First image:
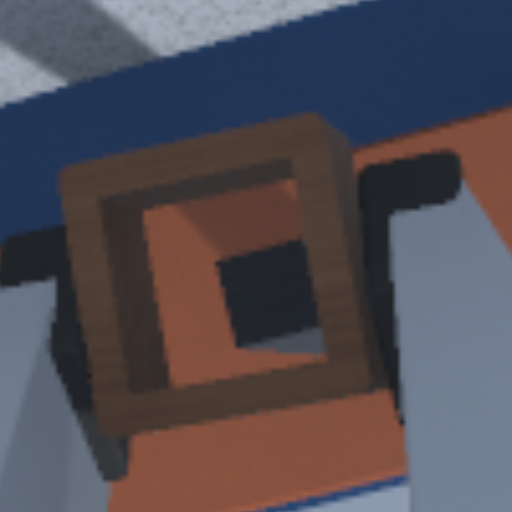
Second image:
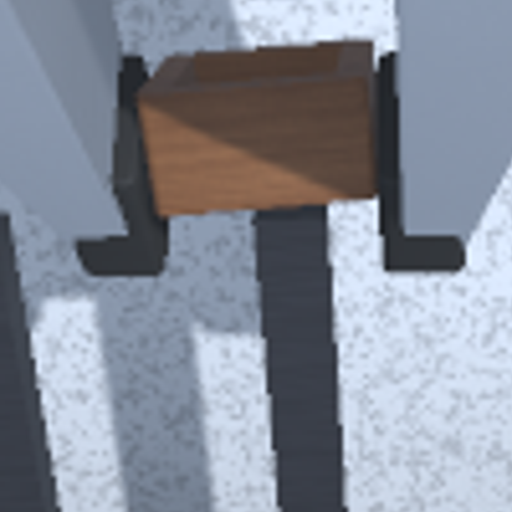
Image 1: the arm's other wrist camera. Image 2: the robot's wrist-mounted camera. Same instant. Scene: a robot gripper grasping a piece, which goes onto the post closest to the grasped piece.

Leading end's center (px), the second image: [276, 180]
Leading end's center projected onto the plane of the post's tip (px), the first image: [251, 285]
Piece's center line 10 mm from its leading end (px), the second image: [263, 87]
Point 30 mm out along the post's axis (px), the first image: [196, 272]
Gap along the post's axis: 2.9 mm
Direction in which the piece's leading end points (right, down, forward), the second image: [0.08, 0.87, 0.48]
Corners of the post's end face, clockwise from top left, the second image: [254, 200], [327, 197], [328, 217], [251, 221]
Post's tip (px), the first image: [268, 293]
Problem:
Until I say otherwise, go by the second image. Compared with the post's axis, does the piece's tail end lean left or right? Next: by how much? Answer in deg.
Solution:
Left, 3°
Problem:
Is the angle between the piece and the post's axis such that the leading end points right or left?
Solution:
Right
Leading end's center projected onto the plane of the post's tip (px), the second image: [278, 206]
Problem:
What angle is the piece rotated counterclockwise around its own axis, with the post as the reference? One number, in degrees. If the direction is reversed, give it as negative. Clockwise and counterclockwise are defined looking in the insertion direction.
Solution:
-4
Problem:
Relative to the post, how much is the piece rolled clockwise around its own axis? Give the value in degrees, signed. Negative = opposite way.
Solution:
4
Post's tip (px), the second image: [290, 208]
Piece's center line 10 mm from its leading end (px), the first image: [216, 278]
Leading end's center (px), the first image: [245, 283]
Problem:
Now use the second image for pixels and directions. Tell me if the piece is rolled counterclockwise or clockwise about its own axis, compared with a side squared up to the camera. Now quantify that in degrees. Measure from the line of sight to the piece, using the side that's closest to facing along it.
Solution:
Clockwise, 7°
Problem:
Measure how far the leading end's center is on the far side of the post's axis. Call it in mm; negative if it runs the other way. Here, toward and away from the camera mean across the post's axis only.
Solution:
1.1
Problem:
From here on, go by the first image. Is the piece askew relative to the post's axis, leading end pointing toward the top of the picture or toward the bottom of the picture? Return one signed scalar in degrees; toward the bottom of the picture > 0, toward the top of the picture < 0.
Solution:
-1
